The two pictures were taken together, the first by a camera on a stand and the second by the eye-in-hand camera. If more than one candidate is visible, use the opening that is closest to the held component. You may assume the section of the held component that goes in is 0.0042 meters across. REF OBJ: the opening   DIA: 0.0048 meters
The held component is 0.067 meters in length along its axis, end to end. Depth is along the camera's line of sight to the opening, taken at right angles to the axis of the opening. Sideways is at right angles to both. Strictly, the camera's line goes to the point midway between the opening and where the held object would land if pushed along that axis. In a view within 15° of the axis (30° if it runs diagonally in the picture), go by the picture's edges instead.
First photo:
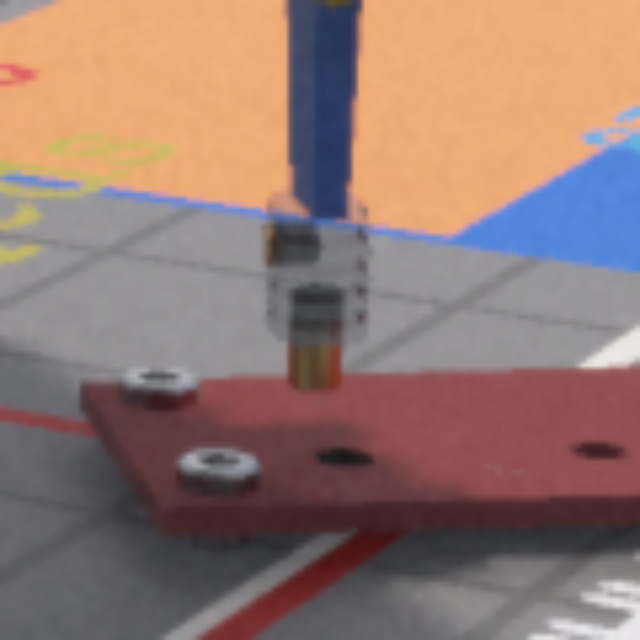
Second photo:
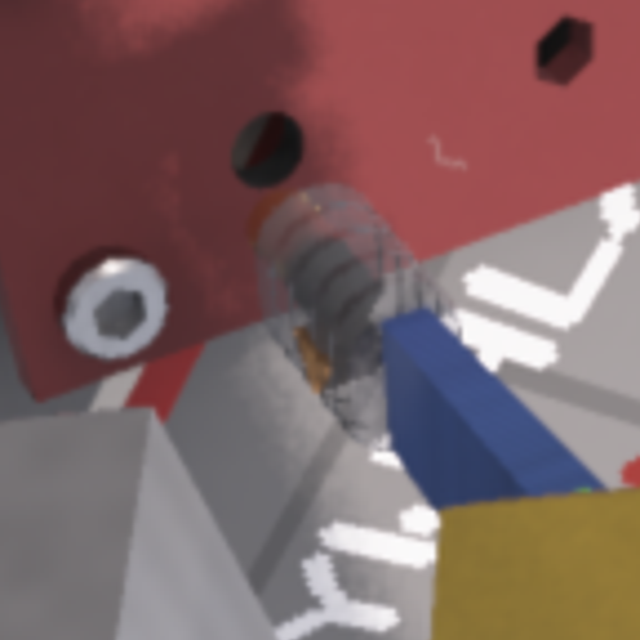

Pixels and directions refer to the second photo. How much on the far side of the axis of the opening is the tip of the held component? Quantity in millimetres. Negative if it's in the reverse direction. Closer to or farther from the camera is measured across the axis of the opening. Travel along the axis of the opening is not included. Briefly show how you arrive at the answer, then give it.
The second photo: tip at (279,221), opening at (268,150)
The first photo: tip at (314,384), opening at (343,457)
Let g be the gap along the axis, d the offset away from the second photo's camera, and s the offset to the right in the second photo
s ≈ -2.2 mm
In the second photo it looks 2.9 mm out along the axis: 0.65 g + 0.76 d + 0.01 s = 2.9
In the first photo it looks 5.7 mm out along the axis: 0.95 g - 0.22 d + 0.22 s = 5.7
Solving: g = 6.2 mm, d = -1.4 mm
Answer: -1.4

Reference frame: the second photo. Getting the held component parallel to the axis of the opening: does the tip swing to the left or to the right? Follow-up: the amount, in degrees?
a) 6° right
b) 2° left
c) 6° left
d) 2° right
b

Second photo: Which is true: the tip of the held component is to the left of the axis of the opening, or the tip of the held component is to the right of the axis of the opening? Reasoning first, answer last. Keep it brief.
Tip at (279,221), opening at (268,150)
Gap along the axis ≈ 6.2 mm
Pushed straight in, it lands at (227,164)
Its miss has a component of 39.1 px to the left
Scale that way ≈ 17.49 px/mm
Offset = 39.1 / 17.49 = 2.2 mm
Answer: left
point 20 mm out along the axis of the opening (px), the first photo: (356,215)
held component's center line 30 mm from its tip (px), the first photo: (322,16)
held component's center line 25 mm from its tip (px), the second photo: (503,495)
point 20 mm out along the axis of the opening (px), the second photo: (446,344)
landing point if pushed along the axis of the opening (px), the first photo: (311,458)

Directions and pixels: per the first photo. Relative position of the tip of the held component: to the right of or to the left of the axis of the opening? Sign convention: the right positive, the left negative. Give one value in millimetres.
-2.5

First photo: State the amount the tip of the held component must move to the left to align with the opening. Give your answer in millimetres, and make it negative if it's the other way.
-2.5
